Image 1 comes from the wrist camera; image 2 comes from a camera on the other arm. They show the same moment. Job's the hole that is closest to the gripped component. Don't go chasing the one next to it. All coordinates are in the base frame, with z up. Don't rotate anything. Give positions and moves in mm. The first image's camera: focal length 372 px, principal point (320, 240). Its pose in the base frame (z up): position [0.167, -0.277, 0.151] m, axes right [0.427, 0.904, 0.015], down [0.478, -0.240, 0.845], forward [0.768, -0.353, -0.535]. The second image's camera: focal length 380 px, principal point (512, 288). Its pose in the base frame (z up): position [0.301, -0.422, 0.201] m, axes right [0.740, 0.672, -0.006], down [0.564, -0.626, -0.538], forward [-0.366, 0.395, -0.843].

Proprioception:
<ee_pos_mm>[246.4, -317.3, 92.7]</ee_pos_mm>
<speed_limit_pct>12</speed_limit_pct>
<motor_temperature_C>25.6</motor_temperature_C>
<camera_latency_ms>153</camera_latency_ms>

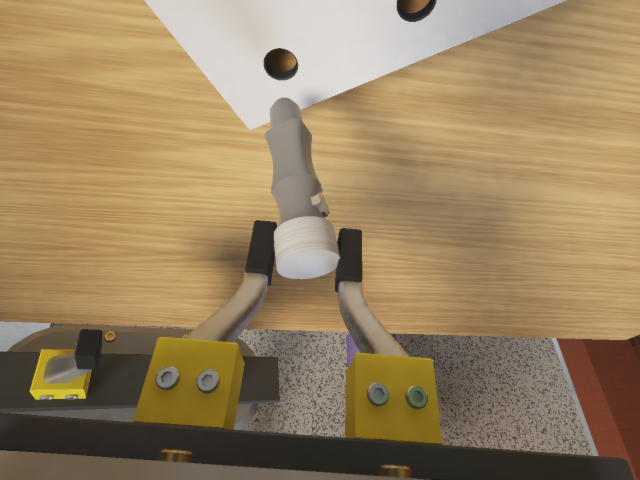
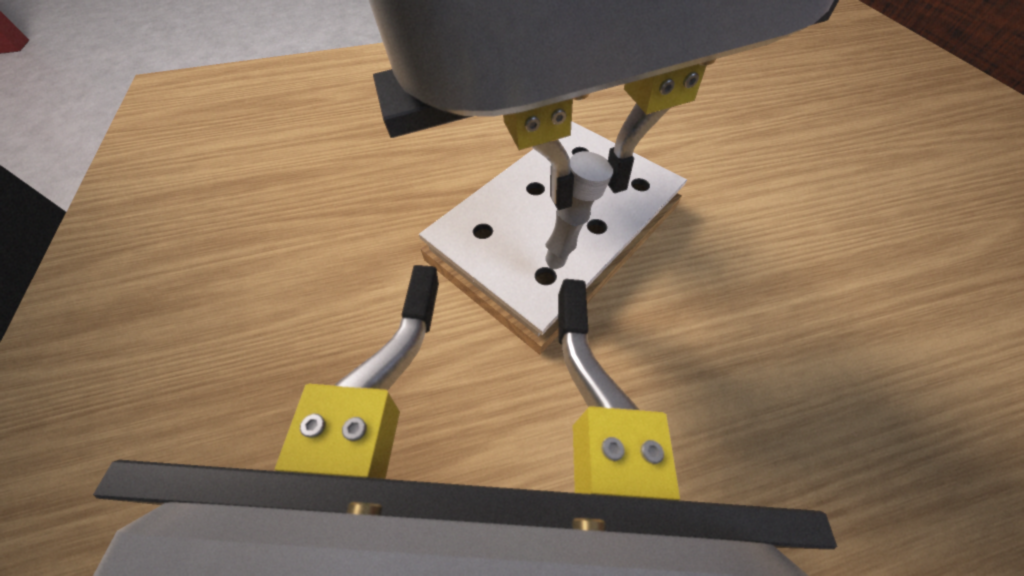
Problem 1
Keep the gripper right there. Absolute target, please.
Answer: [246.4, -317.3, 92.7]
